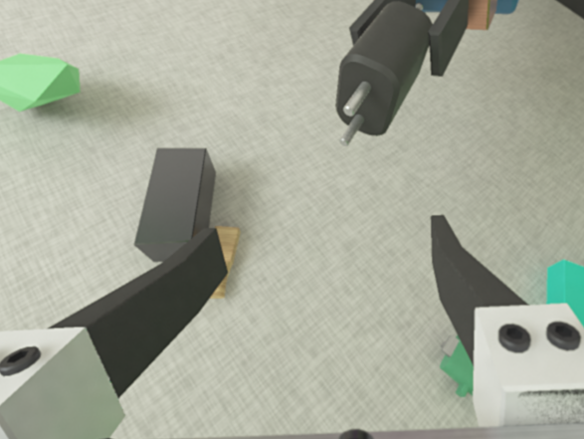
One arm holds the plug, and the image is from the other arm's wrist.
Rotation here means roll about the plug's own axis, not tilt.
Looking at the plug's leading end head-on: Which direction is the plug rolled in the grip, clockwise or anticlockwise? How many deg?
22° clockwise

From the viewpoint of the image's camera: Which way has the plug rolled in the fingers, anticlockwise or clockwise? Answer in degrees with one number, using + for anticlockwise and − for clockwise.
-22

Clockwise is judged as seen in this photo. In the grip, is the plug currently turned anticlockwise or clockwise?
Clockwise
